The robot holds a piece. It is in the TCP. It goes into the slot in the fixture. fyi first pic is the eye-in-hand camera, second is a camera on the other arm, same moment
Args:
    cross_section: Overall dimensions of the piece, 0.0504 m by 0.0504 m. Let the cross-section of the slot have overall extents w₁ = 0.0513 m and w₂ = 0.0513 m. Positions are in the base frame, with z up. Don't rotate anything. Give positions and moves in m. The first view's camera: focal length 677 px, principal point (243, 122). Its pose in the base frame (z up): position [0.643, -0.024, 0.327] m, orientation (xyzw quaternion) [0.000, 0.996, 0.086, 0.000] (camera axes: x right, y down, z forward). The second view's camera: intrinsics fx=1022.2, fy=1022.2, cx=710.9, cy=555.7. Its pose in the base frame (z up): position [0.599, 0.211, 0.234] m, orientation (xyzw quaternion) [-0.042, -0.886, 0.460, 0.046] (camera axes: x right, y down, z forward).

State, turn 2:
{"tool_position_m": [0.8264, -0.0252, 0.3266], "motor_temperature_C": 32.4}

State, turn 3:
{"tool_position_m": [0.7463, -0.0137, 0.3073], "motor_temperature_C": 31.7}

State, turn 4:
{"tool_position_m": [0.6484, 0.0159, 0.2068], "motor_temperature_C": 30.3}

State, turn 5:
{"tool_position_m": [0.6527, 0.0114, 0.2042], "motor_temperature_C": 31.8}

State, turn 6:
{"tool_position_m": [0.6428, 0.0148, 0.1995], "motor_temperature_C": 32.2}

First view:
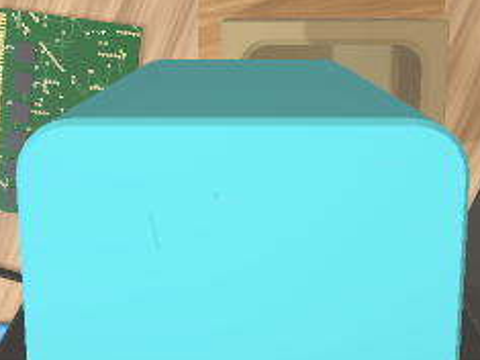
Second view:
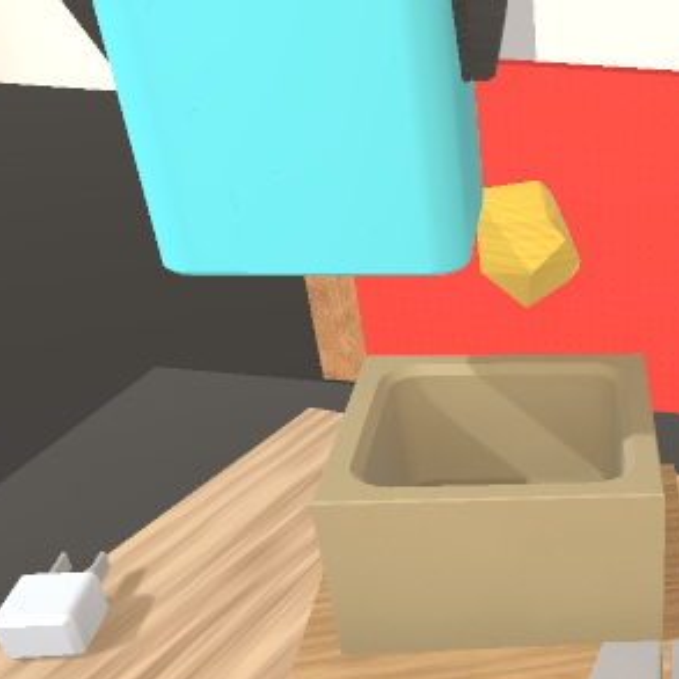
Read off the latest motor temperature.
32.2 C

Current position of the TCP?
[0.6428, 0.0148, 0.1995]

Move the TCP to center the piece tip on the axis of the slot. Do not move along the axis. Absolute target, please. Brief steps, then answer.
Now at [0.6428, 0.0148, 0.1995]
Move by [-0.0264, -0.0004, 0.0000]
x: 0.6428 - 0.0264 = 0.6164
y: 0.0148 - 0.0004 = 0.0144
z: 0.1995 + 0.0000 = 0.1995
So: [0.6164, 0.0144, 0.1995]

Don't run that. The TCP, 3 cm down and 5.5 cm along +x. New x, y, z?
[0.6978, 0.0148, 0.1695]

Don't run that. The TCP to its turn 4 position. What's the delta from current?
[0.0056, 0.0011, 0.0073]
